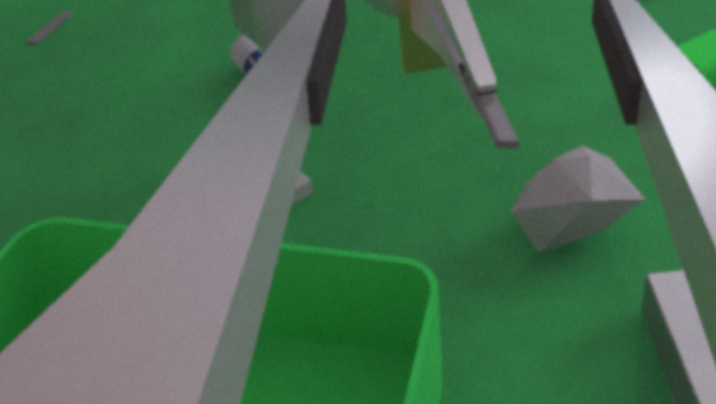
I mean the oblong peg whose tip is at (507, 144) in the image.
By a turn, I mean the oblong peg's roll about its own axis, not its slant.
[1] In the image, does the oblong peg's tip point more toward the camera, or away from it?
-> toward
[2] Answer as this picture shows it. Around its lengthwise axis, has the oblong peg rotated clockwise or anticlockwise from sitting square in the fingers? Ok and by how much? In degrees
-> 13° clockwise
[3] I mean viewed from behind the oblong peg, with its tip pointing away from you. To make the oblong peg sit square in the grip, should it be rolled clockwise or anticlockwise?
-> clockwise
